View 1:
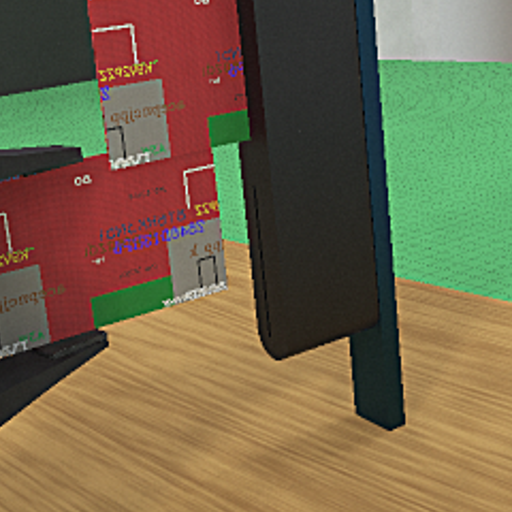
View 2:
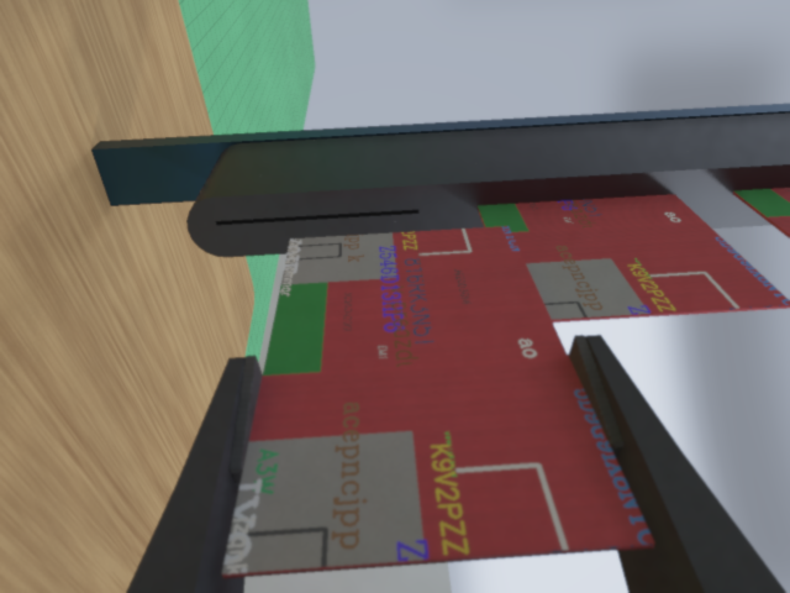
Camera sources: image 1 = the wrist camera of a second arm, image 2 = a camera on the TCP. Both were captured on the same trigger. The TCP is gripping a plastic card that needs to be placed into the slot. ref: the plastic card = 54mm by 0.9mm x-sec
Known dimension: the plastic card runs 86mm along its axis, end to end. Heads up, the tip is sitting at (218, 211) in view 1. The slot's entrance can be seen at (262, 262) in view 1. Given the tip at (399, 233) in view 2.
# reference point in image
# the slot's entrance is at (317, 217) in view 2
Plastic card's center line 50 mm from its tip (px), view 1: (81, 246)
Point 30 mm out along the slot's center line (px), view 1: (186, 284)
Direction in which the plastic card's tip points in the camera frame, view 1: [0.85, -0.20, 0.48]
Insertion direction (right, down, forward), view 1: [0.85, -0.20, 0.48]
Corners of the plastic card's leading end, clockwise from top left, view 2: (295, 238), (502, 226), (502, 229), (296, 241)
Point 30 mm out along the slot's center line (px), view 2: (310, 277)
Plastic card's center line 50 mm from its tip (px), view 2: (416, 368)
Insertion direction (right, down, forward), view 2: [-0.05, -0.56, 0.82]
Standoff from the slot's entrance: 14.0 mm
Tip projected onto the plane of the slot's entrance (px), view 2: (396, 208)
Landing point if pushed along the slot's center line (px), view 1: (253, 202)

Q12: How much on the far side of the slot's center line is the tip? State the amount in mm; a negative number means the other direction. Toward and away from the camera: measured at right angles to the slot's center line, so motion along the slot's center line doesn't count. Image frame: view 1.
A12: -5.5

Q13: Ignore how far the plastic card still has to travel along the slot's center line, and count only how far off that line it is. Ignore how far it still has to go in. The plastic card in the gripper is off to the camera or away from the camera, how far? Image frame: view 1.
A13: To the camera, 5.5 mm.

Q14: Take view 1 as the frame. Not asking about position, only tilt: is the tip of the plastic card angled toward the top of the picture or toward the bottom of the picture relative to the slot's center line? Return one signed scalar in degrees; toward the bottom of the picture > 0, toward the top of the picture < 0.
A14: 0.0
